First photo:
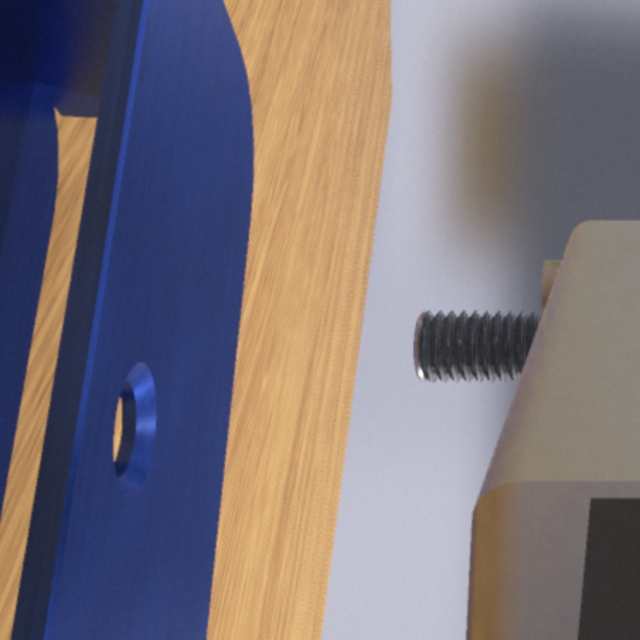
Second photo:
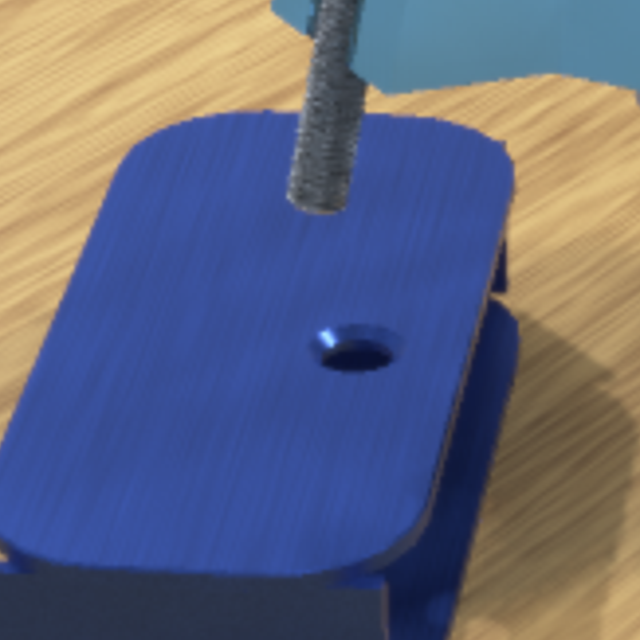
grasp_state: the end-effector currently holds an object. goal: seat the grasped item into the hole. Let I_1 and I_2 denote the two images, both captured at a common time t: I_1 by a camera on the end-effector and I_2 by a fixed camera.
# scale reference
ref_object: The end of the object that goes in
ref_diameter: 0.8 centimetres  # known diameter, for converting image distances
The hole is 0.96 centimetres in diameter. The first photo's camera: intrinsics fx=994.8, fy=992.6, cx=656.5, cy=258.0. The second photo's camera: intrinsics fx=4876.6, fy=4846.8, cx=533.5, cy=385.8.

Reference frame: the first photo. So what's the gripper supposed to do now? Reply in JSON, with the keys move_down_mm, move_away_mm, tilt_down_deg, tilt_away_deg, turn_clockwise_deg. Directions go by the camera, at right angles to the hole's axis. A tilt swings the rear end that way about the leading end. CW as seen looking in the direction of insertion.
{"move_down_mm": 8.7, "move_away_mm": -4.6, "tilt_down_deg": 0, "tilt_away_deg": 12, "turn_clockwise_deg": 0}

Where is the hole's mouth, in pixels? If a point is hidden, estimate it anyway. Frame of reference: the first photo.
(136, 429)

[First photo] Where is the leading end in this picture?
(421, 346)

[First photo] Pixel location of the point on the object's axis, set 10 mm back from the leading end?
(513, 346)

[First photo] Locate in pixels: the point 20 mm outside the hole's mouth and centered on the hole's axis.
(349, 428)

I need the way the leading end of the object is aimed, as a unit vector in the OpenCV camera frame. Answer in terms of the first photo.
[-1.00, 0.00, 0.00]

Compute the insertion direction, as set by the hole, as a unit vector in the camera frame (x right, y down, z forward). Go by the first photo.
[-0.98, -0.03, -0.20]

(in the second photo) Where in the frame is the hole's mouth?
(356, 348)

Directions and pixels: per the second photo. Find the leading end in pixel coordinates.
(316, 201)

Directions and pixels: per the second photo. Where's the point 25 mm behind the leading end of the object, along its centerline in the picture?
(348, 27)

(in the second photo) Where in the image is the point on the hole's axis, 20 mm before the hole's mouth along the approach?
(350, 214)

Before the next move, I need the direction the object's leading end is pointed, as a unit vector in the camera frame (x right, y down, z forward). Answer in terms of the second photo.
[-0.18, 0.86, 0.48]

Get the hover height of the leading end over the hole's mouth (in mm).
26.7 mm

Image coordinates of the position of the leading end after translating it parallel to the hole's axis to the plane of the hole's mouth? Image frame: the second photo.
(325, 382)

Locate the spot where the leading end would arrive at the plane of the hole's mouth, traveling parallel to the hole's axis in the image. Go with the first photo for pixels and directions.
(156, 342)

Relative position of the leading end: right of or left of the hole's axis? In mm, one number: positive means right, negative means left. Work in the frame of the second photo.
-4.3

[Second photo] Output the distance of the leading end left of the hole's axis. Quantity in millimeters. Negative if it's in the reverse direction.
4.3
